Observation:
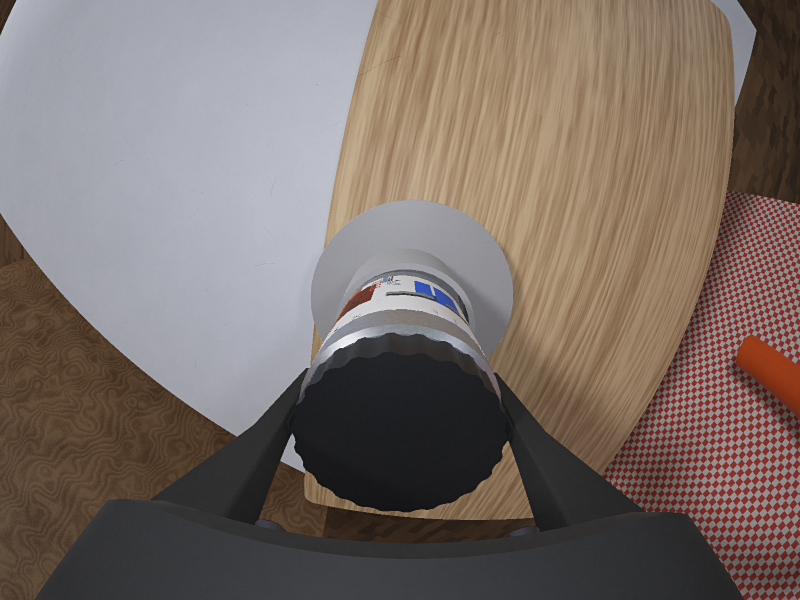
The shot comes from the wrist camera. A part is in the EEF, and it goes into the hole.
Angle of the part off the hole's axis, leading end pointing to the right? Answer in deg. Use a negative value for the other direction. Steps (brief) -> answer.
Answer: Leading end at [402, 331]
50 mm back along its center line: [400, 379]
If it were straight, that would be at [403, 386]
The difference has a component of 2.0 px to the left
At about 2.58 px/mm, that's 2.0 / 2.58 = 0.8 mm
Its back end leans asin(0.8 / 50) = 1° that way, so its leading end points to the right
Answer: +1

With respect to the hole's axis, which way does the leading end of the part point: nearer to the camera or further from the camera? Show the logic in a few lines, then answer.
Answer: If it were straight, the part would be seen about 26° from end-on
It's seen about 22° from end-on
Its back end leans 26 - 22 = 4° nearer to the camera, so its leading end points further from the camera
Answer: Further

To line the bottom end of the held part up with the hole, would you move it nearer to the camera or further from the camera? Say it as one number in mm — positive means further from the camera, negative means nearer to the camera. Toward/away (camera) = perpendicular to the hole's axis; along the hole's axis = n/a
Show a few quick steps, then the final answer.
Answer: Leading end at [402, 331], hole at [405, 332]
Gap along the axis ≈ 3.9 mm
Pushed straight in, it lands at [401, 328]
Its miss has a component of 4.1 px nearer to the camera
Scale that way ≈ 1.66 px/mm
Offset = 4.1 / 1.66 = 2.5 mm
Answer: +2.5

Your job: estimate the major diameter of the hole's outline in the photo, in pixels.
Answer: 128 px

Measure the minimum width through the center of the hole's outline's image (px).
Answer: 115 px

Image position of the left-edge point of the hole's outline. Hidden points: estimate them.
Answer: [341, 334]

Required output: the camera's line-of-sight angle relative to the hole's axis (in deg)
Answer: 26°

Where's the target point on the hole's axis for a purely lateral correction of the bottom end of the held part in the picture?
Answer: [405, 335]

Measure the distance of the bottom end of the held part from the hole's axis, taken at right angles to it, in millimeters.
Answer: 3.1 mm
